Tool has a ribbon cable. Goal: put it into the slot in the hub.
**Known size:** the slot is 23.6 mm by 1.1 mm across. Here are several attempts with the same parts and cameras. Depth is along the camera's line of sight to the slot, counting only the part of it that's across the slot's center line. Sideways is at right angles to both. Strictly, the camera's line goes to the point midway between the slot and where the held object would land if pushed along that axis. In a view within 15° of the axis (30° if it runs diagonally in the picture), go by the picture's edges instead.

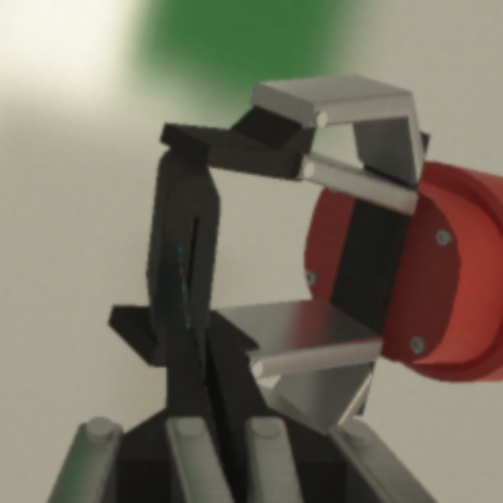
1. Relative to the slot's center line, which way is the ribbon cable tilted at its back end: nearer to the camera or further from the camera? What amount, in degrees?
1° nearer

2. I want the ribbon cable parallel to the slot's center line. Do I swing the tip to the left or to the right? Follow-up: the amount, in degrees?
1° left

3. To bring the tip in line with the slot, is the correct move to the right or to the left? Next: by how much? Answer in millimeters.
3.5 mm right

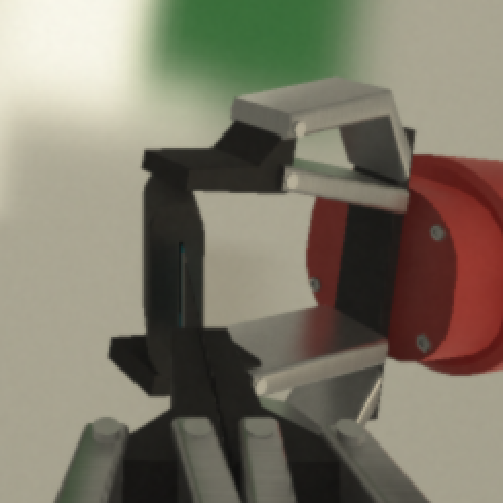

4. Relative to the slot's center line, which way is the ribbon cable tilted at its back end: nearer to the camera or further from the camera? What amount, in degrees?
0°

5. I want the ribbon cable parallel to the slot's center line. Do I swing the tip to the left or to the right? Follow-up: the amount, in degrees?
0°

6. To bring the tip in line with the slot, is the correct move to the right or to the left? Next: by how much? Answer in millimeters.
0.0 mm

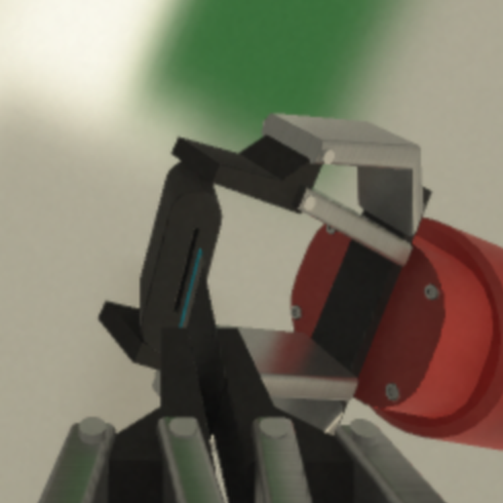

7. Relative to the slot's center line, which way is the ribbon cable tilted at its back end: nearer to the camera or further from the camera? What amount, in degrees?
0°

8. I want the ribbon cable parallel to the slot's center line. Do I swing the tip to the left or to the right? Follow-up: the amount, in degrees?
0°

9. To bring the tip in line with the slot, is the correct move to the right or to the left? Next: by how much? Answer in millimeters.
0.1 mm right

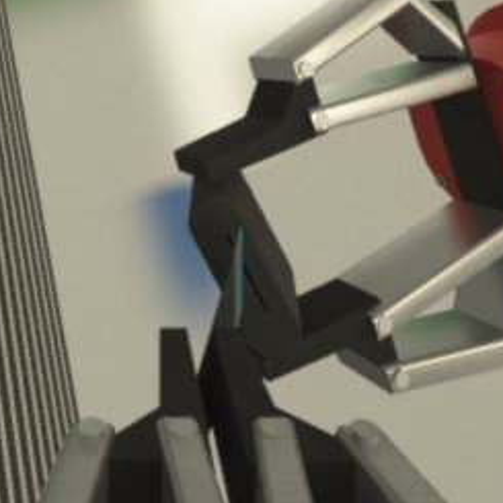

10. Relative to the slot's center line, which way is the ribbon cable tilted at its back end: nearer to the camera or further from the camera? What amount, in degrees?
6° further

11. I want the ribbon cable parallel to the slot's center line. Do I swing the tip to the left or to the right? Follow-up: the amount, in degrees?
11° left

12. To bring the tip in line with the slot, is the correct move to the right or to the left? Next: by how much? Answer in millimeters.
1.3 mm right

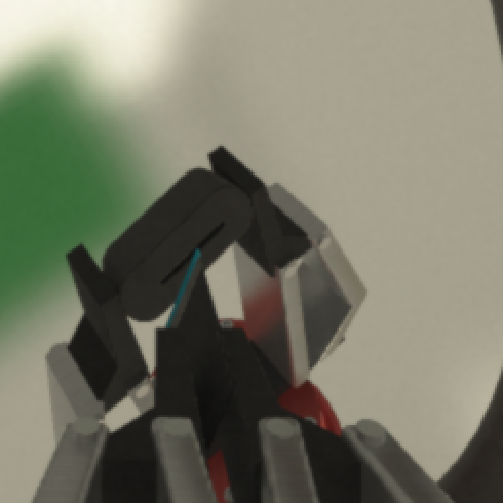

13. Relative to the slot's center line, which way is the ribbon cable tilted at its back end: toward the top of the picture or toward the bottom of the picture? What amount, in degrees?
8° down

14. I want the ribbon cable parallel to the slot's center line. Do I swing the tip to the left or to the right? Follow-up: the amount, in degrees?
10° left

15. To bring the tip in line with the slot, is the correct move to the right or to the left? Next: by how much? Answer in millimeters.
7.1 mm right

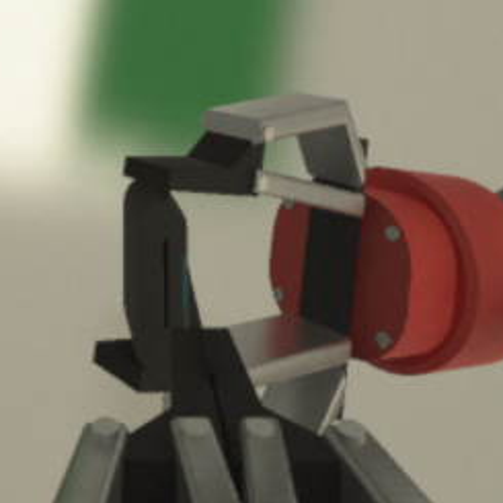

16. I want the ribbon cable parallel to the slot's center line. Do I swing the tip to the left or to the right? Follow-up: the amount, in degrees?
6° left

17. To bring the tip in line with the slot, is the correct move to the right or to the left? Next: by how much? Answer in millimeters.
2.9 mm left

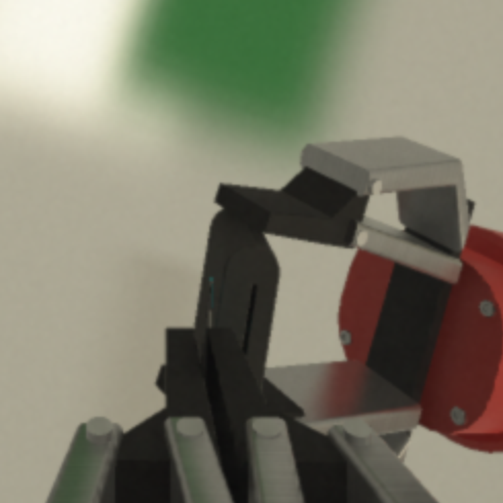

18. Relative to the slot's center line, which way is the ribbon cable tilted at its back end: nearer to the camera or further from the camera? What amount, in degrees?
16° nearer

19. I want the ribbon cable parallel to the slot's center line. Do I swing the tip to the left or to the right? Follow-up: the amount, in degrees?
5° left

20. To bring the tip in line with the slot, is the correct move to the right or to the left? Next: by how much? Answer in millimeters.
9.0 mm right

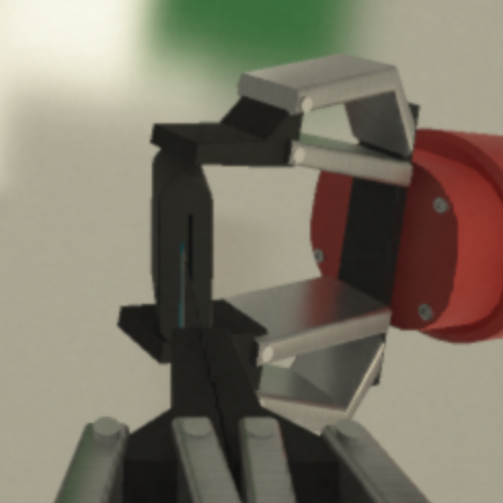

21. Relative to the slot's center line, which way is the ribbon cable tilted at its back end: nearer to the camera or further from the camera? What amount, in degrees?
0°

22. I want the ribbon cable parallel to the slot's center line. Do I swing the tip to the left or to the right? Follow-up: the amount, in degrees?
0°

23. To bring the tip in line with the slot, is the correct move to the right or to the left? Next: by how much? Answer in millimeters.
3.8 mm right
